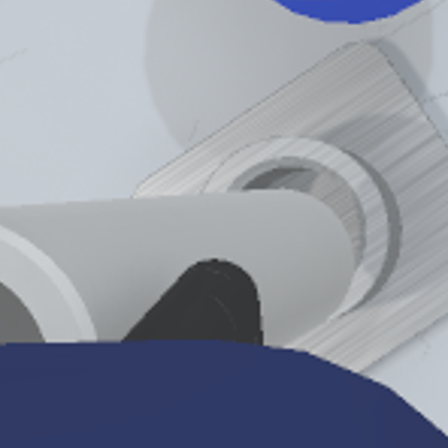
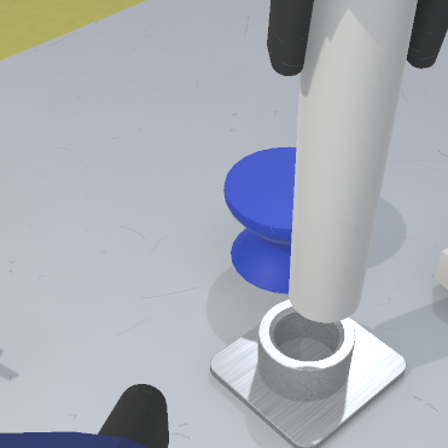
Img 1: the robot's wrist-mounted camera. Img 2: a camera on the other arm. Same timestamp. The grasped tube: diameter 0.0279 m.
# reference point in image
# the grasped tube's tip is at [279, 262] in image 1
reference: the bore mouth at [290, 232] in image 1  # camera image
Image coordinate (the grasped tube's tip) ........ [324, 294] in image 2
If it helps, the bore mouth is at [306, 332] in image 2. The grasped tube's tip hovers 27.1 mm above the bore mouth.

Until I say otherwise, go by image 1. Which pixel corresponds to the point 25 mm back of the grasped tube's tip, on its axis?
[241, 274]
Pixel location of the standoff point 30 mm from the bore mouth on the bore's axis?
[253, 233]
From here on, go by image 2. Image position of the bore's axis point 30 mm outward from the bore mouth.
[312, 280]
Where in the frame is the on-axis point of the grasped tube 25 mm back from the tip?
[330, 247]
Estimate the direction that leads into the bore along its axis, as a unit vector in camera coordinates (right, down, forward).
[-0.04, 0.60, 0.80]
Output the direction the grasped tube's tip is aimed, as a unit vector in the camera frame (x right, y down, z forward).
[-0.03, 0.56, 0.83]
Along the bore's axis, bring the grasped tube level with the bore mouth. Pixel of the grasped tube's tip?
[319, 340]
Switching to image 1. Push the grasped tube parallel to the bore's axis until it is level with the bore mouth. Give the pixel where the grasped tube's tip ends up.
[310, 258]
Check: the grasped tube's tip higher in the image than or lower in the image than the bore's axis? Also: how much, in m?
0.0055 m lower
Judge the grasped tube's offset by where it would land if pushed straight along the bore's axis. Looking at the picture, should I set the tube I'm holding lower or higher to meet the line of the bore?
higher
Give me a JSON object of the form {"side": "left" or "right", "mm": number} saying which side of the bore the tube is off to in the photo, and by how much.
{"side": "right", "mm": 4.1}
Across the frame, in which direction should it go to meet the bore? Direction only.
left
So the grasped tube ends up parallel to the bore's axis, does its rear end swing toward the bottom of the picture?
No
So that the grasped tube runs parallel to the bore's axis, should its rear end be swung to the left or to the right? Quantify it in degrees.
1° right
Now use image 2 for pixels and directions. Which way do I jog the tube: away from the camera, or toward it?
away
